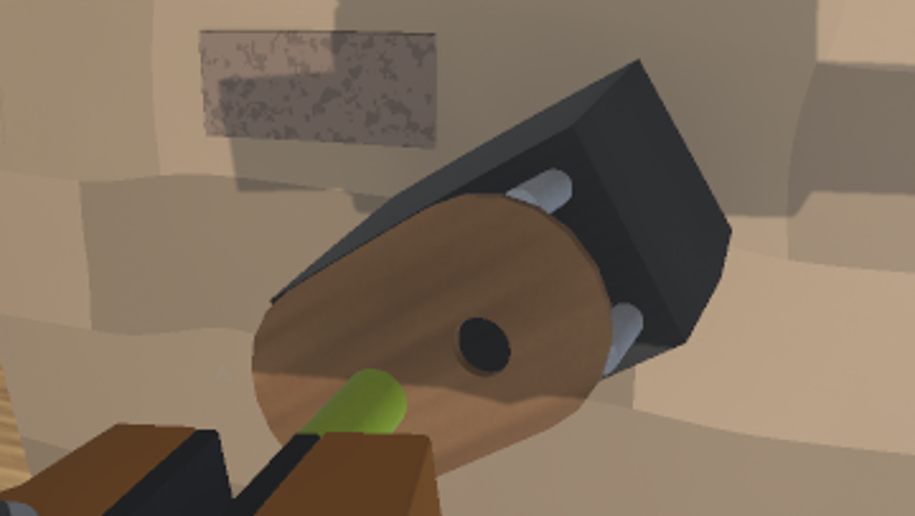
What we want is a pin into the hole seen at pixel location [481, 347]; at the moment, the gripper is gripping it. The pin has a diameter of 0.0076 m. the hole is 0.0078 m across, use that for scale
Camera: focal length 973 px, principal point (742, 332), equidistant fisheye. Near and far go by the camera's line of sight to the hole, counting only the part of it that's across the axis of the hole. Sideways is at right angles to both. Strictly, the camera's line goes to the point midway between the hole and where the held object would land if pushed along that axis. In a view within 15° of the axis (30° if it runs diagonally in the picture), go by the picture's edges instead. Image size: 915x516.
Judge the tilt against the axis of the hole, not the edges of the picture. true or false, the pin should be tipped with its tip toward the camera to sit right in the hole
true
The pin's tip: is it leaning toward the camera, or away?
away
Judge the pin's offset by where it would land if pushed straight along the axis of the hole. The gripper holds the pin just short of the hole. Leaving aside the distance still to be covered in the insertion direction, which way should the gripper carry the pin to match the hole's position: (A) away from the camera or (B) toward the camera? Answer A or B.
B
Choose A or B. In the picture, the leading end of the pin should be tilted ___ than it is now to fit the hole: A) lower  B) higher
A
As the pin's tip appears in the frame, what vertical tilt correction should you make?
Tip tilted down
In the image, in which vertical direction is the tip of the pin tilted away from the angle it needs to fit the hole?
Up
